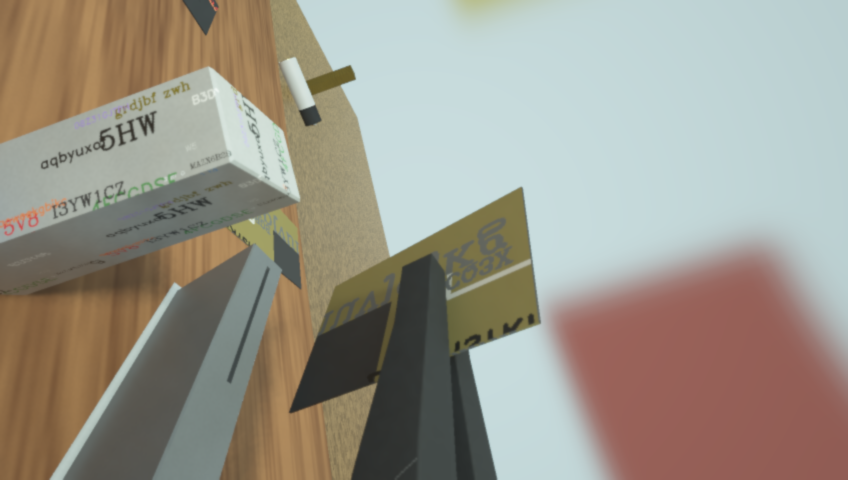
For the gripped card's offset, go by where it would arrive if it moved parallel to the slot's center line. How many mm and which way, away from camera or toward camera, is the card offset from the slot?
12.7 mm away from the camera.
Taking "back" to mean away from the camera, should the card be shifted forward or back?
forward
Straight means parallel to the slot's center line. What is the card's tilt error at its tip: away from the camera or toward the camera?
The tip is off by 16° away from the camera.
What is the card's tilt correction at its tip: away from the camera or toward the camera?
The tip needs 16° toward the camera.
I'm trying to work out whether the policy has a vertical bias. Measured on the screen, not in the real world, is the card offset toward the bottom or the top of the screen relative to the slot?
Bottom
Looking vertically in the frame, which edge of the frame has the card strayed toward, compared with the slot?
The bottom edge
